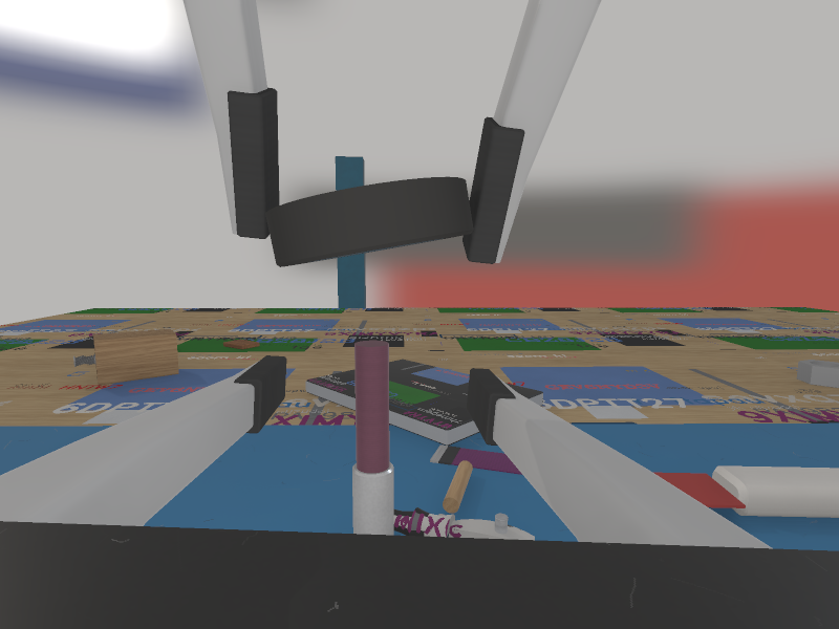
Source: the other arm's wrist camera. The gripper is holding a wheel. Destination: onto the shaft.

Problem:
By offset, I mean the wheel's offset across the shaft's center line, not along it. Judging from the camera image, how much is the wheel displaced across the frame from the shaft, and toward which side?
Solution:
1.6 mm toward the right
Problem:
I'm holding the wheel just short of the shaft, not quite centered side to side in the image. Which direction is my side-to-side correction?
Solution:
Leftward.
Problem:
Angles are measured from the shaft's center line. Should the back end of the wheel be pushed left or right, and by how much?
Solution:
Right, 10°
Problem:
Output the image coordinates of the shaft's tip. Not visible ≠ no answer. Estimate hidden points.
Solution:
(371, 343)
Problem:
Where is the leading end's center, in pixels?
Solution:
(376, 250)
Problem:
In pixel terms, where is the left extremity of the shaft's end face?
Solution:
(354, 343)
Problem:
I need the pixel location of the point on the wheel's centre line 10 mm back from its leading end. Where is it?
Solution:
(369, 212)
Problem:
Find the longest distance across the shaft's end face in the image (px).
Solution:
34 px
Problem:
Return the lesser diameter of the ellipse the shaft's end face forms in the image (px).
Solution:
6 px
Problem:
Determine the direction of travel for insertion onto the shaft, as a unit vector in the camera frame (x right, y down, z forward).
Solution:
[0.00, 0.99, 0.13]
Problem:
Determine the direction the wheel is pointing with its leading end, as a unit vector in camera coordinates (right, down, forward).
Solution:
[0.17, 0.98, 0.14]
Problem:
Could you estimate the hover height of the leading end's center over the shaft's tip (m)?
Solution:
0.0255 m
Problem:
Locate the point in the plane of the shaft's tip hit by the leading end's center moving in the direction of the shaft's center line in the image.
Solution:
(377, 344)
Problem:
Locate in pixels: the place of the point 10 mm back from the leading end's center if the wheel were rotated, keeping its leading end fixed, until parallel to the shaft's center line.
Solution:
(376, 212)
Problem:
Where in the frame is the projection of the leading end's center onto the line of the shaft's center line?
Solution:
(370, 250)
